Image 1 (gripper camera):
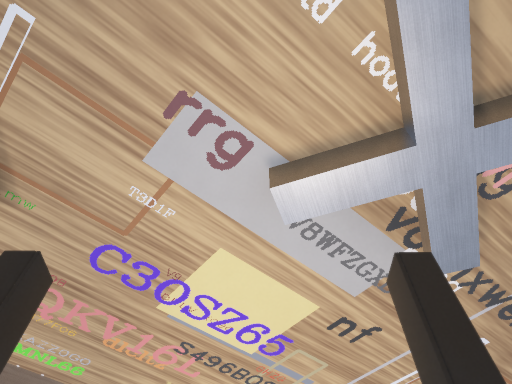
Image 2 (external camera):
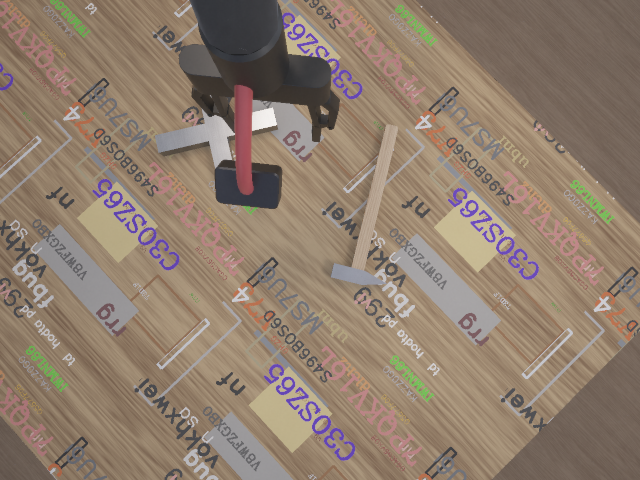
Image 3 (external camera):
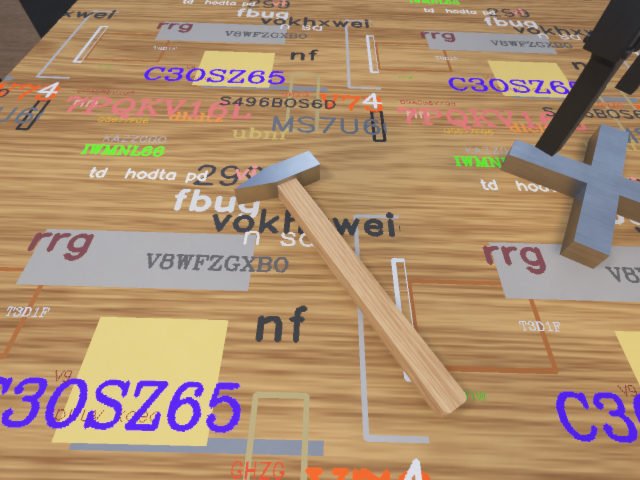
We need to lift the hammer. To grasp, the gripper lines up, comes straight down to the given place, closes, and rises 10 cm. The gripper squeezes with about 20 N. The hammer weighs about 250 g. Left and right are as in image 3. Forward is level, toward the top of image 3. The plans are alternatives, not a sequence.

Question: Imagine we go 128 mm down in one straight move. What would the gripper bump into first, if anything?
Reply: The table

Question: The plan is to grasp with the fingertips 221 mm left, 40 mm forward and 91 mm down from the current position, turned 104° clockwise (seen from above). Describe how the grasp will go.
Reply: The fingers miss it, and close on air.

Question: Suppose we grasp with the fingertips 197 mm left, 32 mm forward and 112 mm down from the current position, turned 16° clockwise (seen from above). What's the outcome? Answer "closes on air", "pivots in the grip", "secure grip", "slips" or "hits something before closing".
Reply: secure grip

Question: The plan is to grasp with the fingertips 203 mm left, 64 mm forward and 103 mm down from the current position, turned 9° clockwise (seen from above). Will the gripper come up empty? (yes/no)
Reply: yes

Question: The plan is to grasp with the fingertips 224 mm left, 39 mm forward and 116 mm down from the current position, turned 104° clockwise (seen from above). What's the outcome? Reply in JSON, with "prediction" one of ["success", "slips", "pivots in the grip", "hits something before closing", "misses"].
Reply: {"prediction": "success"}

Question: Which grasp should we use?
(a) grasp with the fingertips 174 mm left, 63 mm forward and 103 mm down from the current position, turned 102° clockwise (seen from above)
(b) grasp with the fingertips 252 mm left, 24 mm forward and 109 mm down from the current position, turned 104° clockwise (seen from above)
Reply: (a)

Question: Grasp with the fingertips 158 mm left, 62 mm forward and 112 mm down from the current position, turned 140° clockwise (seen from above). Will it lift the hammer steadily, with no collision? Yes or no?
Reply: No

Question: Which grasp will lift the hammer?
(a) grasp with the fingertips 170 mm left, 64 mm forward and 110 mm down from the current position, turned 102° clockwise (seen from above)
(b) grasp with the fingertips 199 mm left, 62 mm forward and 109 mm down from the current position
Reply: (a)

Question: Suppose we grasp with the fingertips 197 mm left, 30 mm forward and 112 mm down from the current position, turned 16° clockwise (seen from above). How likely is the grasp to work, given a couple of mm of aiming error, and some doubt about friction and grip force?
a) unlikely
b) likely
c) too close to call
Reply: b

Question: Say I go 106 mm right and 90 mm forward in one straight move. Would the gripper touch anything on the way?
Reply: No.
